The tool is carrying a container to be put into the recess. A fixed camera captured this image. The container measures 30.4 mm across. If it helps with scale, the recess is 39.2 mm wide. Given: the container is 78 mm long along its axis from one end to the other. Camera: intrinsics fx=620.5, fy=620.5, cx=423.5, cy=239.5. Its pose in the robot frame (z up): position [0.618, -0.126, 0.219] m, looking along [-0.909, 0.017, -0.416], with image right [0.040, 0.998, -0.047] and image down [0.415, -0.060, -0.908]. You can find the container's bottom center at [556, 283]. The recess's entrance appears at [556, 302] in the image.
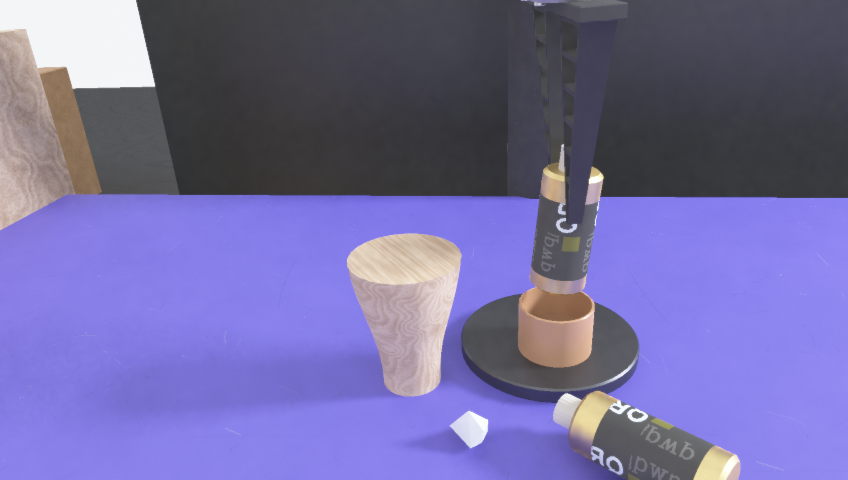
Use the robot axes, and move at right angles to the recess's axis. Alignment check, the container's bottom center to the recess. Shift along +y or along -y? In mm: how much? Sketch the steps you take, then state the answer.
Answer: Move right ≈ 0.3 mm, along [0.25, 0.97, 0.00]
Move to the far side ≈ -1.2 mm, along [-0.97, 0.25, 0.00]
y: 0.3 × 0.97 + -1.2 × 0.25 = 0.0 mm
=> 0.0 mm

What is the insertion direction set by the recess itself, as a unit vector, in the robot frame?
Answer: [0.00, 0.00, -1.00]

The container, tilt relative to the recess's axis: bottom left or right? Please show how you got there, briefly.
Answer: Bottom at [556, 283]
30 mm back along its center line: [563, 234]
If it were straight, that would be at [558, 234]
The difference has a component of 5.0 px right
At about 1.91 px/mm, that's 5.0 / 1.91 = 2.6 mm
Its rear end leans asin(2.6 / 30) = 5° that way, so its bottom points left
=> left

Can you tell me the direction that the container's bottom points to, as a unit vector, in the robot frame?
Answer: [0.00, -0.09, -1.00]

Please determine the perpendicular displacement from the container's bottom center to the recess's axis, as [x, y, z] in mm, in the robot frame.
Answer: [1.3, 0.0, 0.0]
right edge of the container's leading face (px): [580, 287]
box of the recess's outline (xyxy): [521, 285, 592, 321]
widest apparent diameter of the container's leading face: 49 px
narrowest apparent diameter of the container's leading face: 22 px
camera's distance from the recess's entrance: 35.8 cm
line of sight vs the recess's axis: 60 degrees
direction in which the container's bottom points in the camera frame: [-0.04, 0.91, 0.42]
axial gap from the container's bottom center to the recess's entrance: 11.4 mm
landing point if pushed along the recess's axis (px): [555, 301]
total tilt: 5 degrees
